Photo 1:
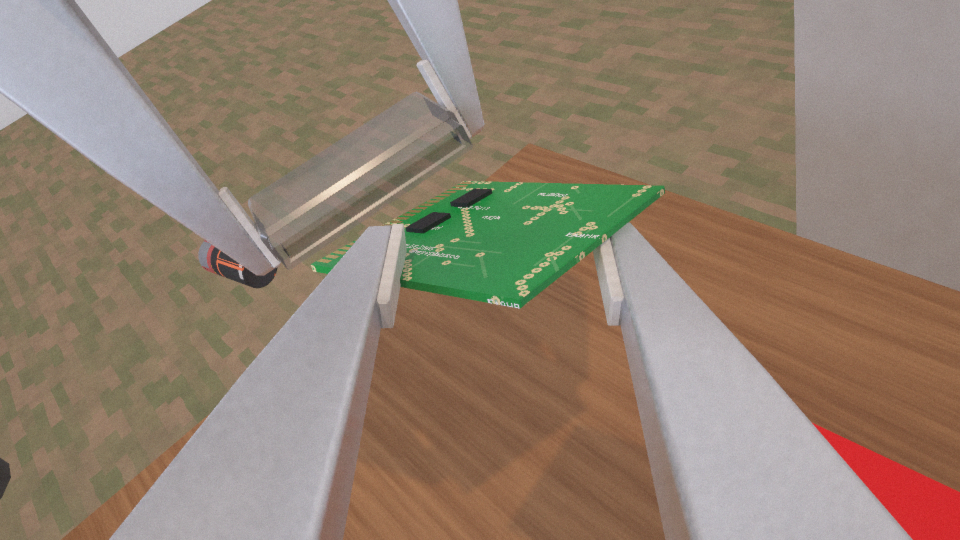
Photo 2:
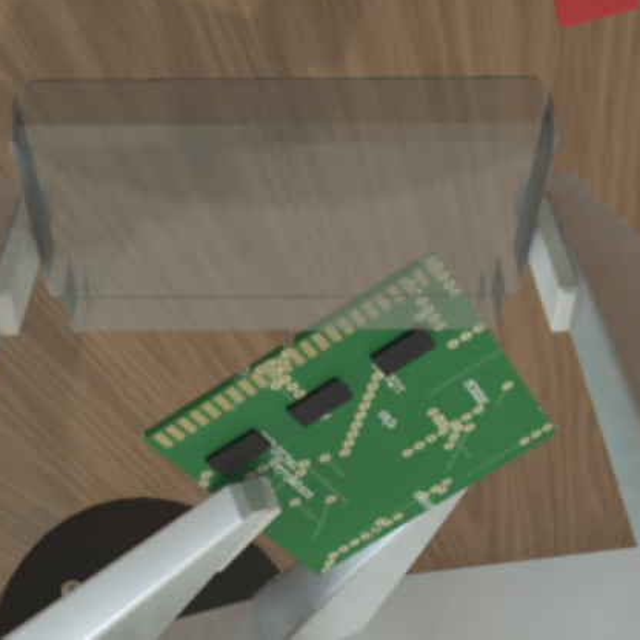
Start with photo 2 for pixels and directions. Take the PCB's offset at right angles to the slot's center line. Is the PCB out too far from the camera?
Yes

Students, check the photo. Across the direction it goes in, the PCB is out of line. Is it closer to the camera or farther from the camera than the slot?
Farther

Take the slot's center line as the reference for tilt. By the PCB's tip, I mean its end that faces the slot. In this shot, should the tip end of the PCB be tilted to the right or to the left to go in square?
It should be tilted to the right.
